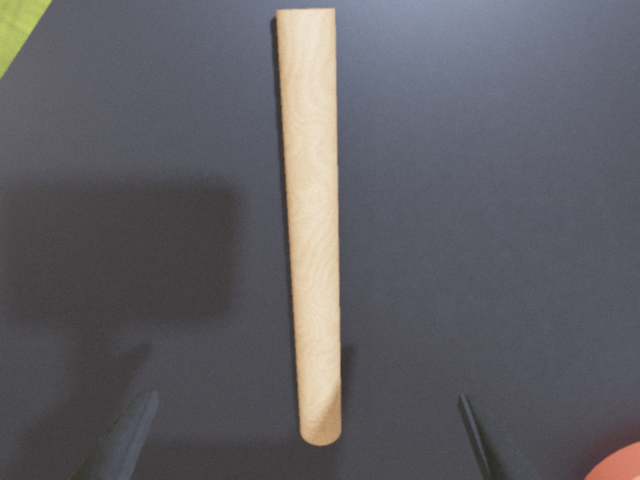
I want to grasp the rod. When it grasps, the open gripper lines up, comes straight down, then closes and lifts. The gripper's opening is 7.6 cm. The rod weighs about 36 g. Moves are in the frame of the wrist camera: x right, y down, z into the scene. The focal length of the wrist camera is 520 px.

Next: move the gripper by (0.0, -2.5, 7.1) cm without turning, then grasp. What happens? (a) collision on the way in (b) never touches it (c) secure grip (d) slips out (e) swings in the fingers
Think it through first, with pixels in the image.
Open fingertips: (215, 276) and (410, 279)
Their height above the table: 2.6 cm
Way in: clear.
Between the pads: nothing. They close 0.6 cm short of it.
Answer: b
